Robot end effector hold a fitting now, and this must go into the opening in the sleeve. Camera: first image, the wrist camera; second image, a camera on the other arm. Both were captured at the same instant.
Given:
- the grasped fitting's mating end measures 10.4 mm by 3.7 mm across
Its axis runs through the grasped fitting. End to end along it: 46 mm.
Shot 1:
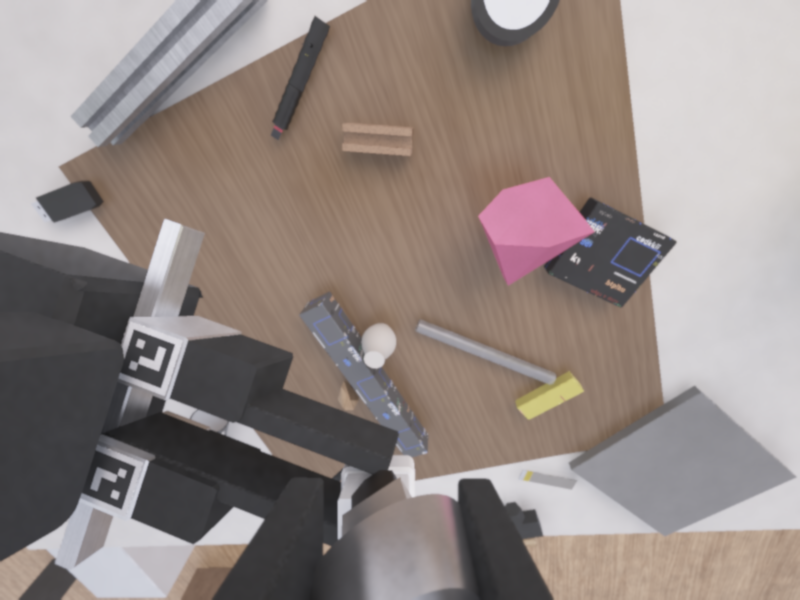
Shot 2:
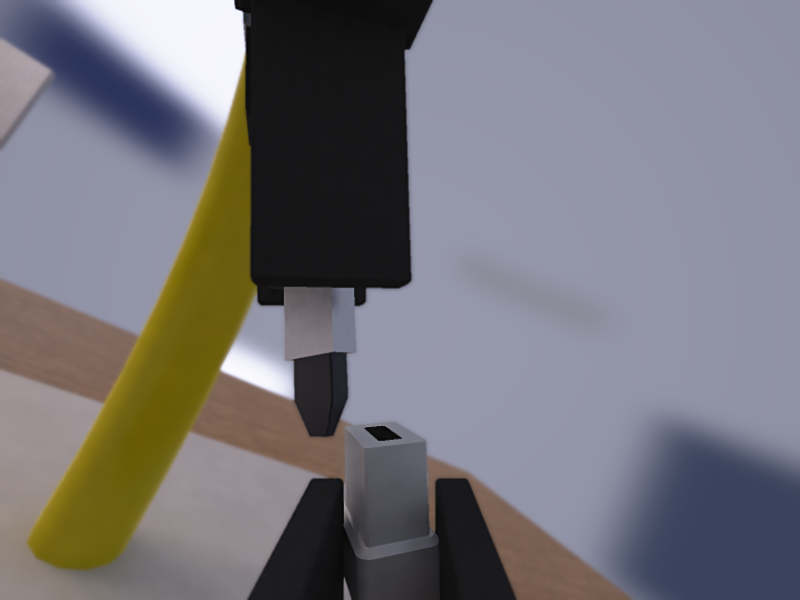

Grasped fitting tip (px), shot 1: [373, 477]
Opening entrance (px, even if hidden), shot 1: [374, 520]
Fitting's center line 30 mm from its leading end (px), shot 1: [385, 562]
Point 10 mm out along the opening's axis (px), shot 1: [370, 547]
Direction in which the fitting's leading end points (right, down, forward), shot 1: [-0.13, 0.00, 0.99]
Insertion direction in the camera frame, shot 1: [0.00, 0.00, 1.00]
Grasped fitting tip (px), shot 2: [321, 436]
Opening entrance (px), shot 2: [381, 432]
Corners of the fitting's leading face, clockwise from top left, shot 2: [309, 436], [316, 435], [334, 436], [326, 437]
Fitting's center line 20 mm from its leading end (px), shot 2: [318, 316]
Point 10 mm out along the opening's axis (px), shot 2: [380, 373]
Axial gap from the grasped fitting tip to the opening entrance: 0.5 mm
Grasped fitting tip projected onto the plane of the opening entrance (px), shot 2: [321, 439]
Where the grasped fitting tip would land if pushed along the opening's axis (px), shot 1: [373, 476]

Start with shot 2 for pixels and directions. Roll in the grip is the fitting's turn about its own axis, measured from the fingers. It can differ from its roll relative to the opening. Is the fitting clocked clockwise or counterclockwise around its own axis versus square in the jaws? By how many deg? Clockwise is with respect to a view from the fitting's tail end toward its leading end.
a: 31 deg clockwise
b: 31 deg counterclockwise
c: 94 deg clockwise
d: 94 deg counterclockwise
b

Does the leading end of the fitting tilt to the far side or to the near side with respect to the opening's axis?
Near side

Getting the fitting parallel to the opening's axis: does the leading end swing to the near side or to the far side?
Far side

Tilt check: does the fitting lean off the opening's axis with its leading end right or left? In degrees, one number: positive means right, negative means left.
1

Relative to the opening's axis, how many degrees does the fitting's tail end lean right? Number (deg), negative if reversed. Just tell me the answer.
-1

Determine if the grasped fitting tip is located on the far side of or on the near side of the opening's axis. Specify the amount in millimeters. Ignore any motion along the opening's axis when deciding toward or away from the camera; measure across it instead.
Near side, 2.1 mm

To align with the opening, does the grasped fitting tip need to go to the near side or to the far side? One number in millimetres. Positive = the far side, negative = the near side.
2.1

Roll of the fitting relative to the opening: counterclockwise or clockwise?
Counterclockwise
